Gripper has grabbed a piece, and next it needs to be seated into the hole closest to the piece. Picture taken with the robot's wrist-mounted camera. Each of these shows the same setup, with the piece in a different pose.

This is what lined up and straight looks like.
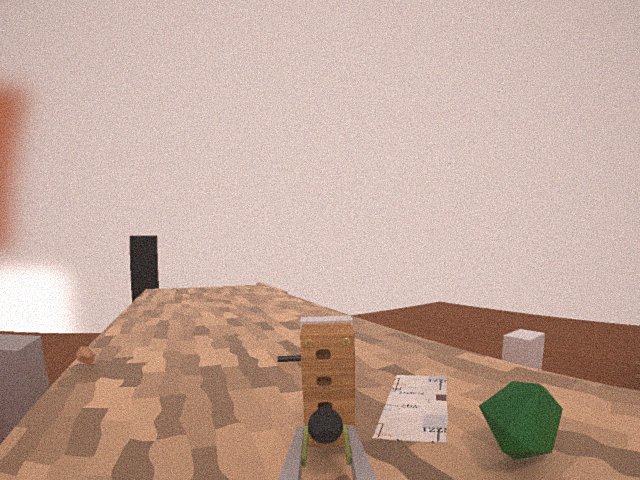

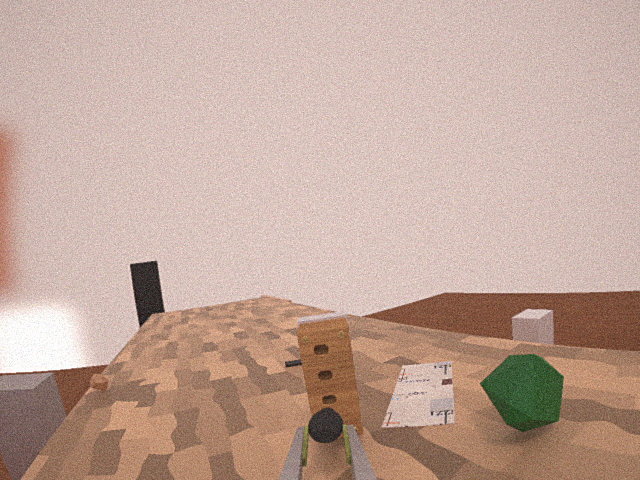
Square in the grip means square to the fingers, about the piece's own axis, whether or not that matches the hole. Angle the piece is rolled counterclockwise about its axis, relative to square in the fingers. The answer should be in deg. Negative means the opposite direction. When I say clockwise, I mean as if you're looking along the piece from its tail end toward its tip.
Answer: 0
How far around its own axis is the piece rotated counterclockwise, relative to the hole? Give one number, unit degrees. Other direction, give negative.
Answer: -7
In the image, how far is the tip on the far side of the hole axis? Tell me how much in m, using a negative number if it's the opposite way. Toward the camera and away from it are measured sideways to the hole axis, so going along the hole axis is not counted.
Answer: 0.002
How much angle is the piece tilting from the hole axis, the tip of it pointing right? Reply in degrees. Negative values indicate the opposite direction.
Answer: 4
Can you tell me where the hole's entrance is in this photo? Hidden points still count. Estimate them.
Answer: [329, 400]
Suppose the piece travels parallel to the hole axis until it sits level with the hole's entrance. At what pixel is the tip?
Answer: [327, 403]
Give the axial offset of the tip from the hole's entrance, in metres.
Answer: 0.010

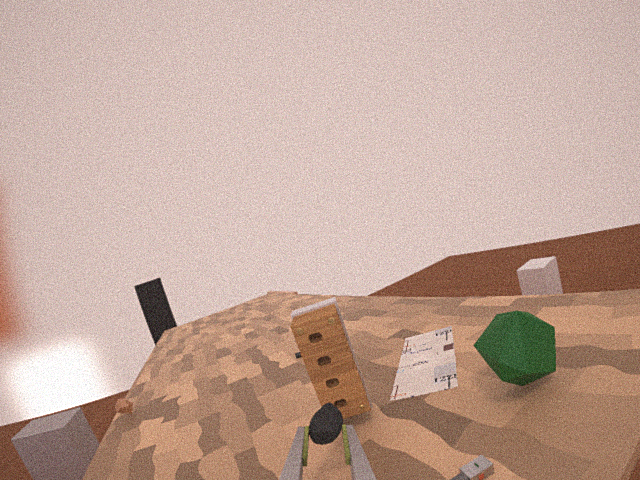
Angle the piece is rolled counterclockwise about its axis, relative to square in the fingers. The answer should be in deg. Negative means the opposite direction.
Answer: 19
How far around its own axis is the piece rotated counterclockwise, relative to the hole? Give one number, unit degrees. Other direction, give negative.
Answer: 1
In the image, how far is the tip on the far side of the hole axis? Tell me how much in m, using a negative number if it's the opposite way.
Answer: 0.003
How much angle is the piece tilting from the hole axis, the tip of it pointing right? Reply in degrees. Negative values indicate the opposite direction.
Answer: 5
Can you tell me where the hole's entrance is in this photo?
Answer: [332, 383]
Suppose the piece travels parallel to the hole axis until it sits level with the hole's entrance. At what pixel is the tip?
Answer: [327, 387]
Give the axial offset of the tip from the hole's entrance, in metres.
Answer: 0.027

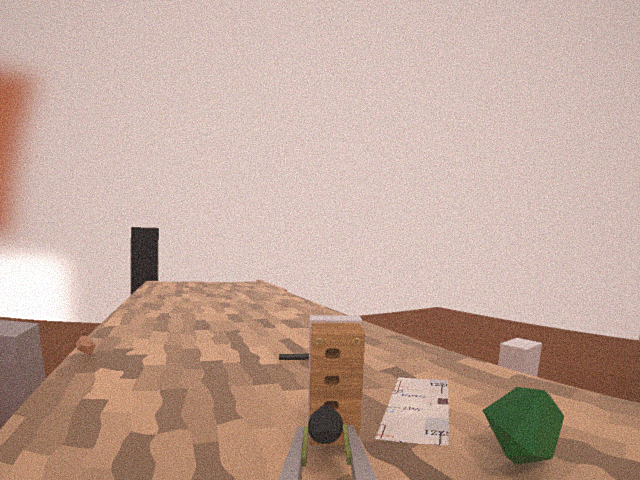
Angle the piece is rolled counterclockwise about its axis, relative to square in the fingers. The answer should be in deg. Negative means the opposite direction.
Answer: 0
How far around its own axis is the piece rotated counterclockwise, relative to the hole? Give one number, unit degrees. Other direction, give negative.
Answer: 3
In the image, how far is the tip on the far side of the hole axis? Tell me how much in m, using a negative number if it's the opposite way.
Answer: 0.000
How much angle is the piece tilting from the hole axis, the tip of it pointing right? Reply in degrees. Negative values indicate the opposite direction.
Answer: 2
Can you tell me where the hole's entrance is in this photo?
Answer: [331, 406]
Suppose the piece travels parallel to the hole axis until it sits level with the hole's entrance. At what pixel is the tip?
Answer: [326, 405]
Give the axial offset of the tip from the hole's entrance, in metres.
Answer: 0.001

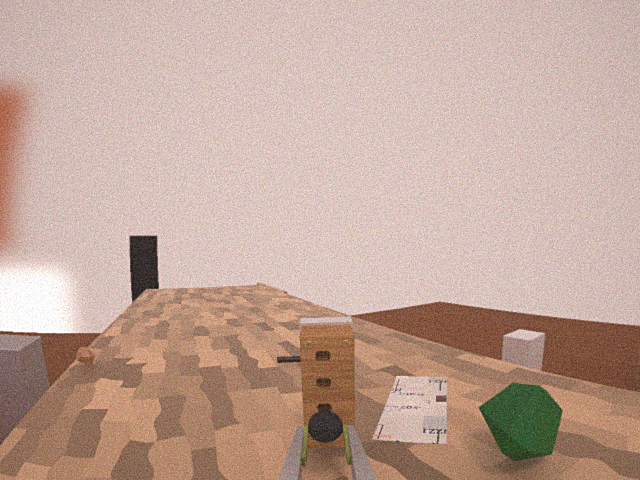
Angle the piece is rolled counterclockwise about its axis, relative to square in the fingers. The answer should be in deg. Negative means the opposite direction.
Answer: 0
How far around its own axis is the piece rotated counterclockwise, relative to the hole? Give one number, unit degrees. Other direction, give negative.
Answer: 0
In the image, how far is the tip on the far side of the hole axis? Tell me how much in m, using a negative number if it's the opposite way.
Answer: 0.002
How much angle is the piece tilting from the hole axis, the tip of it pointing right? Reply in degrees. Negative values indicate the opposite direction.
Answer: -1
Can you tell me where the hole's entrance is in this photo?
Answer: [324, 408]
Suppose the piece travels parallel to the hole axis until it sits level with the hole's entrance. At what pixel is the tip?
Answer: [324, 411]
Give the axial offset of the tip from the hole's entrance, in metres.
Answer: 0.000

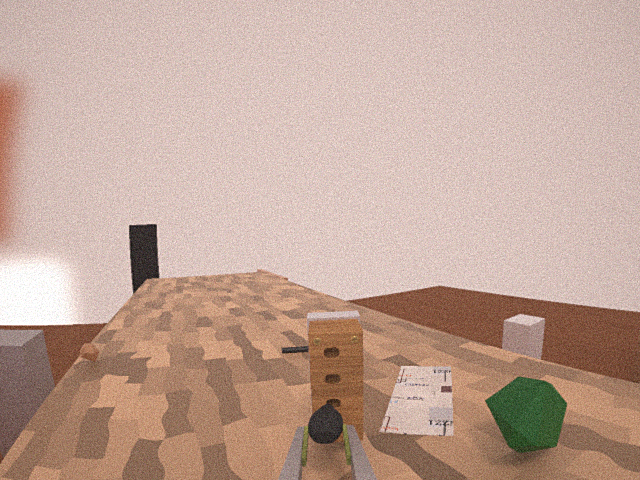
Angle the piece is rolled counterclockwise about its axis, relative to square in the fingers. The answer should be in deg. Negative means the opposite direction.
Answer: 2
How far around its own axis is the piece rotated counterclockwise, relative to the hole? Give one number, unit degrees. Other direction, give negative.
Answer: 1
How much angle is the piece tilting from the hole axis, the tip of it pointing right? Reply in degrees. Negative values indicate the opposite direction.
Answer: 4
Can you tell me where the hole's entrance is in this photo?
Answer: [333, 404]
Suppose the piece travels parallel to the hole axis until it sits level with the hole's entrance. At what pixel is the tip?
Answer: [327, 404]
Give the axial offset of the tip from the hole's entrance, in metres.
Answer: 0.002

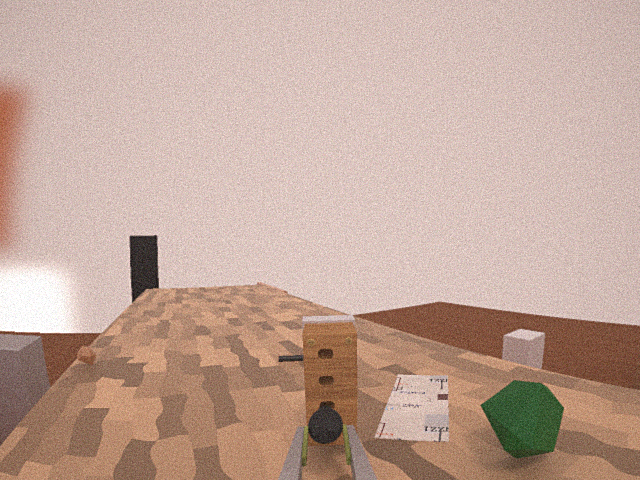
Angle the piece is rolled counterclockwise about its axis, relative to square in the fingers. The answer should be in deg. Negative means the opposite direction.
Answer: 7
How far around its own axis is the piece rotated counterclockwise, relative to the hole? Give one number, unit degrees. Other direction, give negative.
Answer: 7
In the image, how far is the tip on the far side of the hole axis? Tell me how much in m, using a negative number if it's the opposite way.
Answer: 0.000
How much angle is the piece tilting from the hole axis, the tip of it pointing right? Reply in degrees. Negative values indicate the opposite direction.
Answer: 0
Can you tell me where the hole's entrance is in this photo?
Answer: [327, 406]
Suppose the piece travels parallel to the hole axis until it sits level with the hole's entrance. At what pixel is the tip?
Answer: [324, 406]
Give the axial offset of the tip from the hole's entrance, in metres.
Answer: 0.001

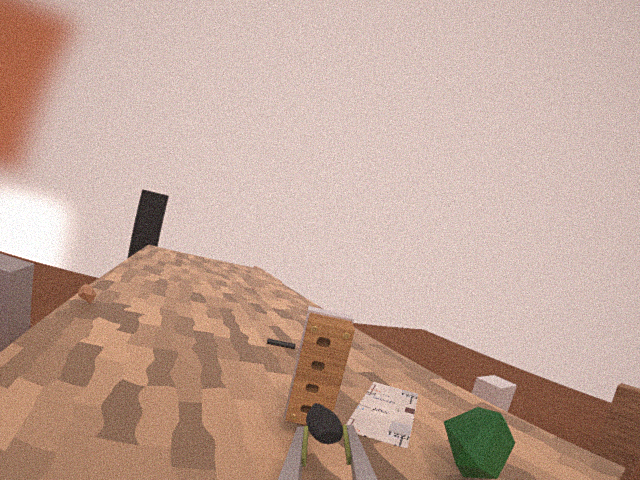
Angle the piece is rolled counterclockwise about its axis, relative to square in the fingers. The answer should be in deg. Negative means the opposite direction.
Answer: -11
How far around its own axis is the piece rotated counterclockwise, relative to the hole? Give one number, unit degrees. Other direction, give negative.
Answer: 4
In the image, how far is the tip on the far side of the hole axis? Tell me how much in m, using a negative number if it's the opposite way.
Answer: -0.001
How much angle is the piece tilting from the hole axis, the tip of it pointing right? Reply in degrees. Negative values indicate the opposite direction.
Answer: -12
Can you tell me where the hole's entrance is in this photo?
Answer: [312, 388]
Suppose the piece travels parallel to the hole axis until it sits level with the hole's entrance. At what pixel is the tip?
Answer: [316, 387]
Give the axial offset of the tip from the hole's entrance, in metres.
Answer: 0.030
